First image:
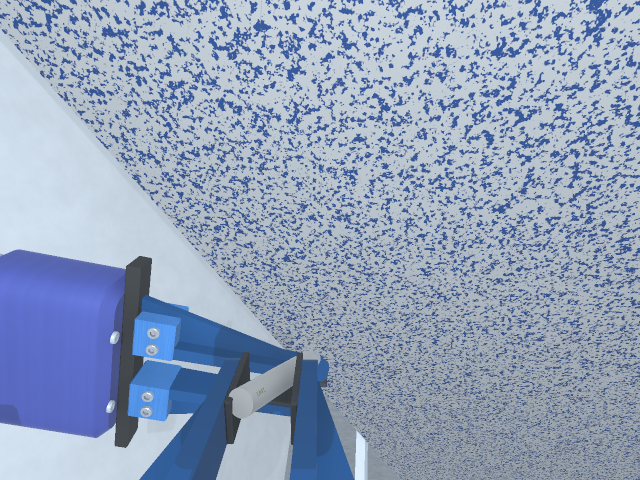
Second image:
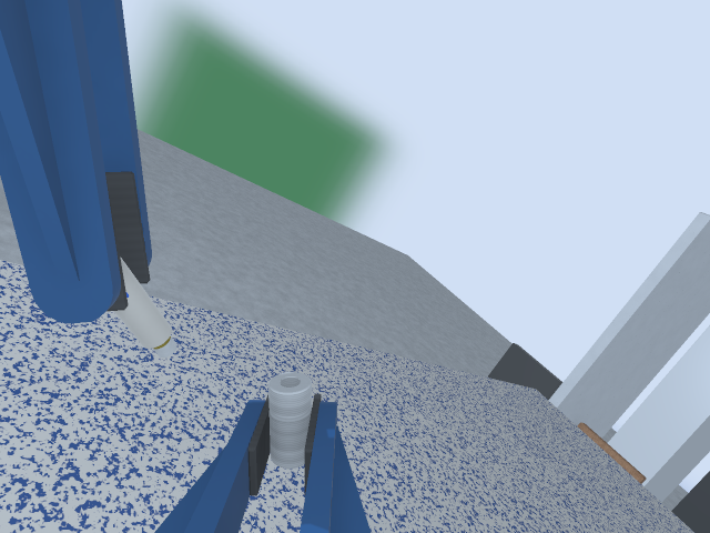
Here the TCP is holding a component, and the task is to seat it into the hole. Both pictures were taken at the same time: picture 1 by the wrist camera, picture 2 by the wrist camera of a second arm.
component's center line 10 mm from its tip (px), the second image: (148, 324)

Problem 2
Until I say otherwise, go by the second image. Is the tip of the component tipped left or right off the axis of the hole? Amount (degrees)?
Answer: 20 degrees right

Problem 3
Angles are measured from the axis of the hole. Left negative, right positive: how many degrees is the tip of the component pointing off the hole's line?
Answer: 20°
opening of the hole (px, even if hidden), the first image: (303, 408)
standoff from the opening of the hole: 8.9 mm
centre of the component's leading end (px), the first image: (314, 357)
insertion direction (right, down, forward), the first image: [0.01, -0.29, 0.96]
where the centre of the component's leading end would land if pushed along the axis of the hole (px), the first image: (315, 344)
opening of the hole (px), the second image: (290, 381)

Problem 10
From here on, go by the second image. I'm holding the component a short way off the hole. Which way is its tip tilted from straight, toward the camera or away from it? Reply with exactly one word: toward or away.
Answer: away

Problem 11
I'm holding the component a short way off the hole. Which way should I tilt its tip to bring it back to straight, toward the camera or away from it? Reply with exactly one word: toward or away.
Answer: toward
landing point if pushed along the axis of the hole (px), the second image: (170, 381)
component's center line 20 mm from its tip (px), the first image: (290, 372)
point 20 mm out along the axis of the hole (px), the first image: (300, 446)
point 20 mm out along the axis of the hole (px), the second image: (289, 310)

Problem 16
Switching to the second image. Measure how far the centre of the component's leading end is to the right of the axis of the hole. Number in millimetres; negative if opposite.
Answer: -30.0

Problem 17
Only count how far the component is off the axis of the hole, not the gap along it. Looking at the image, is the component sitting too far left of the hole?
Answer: Yes
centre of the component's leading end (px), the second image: (167, 350)
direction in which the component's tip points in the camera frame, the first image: [0.38, 0.04, 0.92]
